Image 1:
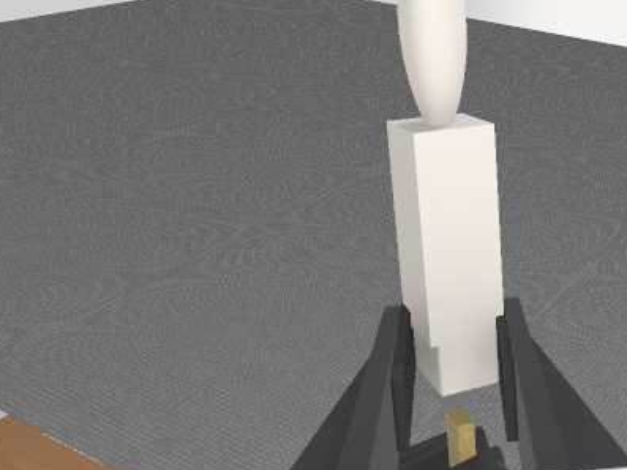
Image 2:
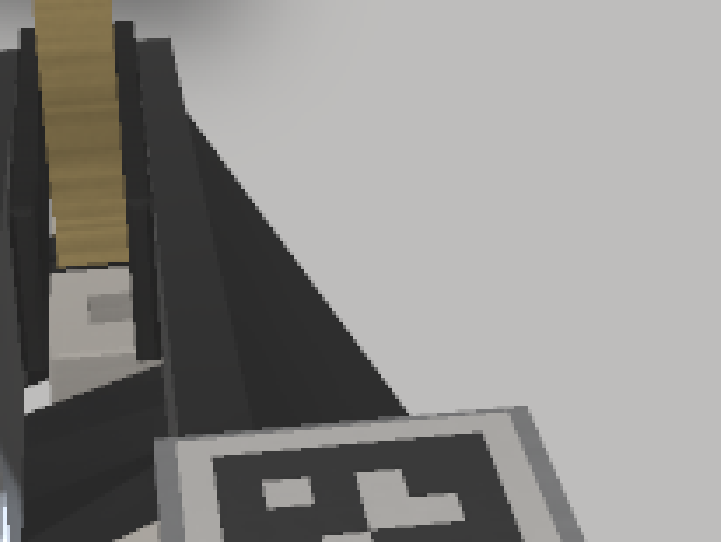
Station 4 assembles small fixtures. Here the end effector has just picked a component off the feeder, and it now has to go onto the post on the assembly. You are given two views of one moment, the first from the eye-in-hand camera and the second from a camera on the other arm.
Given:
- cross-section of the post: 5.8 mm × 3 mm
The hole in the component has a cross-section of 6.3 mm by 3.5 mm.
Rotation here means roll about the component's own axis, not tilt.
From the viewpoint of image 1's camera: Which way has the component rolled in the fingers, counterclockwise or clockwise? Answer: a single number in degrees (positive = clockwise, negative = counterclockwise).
-20.8

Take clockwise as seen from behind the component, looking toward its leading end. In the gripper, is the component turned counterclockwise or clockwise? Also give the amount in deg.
20.8° counterclockwise
